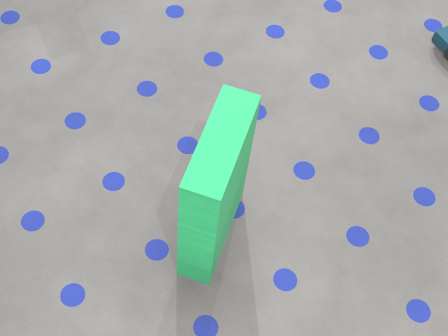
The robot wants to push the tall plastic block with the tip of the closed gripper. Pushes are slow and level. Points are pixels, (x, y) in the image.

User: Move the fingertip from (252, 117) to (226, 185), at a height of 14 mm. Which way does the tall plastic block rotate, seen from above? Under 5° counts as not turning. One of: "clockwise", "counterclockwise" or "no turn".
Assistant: no turn

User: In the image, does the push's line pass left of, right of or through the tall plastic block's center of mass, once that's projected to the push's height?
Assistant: Through it

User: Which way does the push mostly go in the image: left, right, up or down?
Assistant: down
